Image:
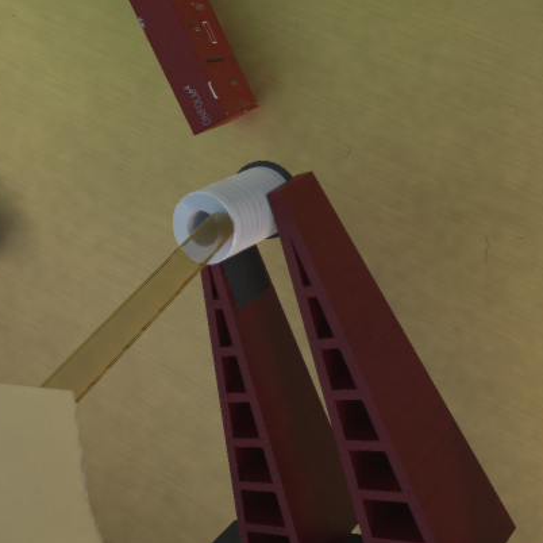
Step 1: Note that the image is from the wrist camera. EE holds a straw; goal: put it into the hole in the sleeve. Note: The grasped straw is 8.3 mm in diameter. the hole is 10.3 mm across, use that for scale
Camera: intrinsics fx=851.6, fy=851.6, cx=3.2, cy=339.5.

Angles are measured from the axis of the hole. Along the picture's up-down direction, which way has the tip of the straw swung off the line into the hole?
Upward
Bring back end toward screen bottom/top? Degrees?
Toward screen top, 12.2°
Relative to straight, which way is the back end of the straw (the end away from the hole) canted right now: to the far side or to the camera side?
Camera side
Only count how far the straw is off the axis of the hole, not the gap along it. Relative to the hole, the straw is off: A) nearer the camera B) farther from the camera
A
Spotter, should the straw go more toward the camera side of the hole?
No
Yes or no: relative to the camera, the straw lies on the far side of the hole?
No
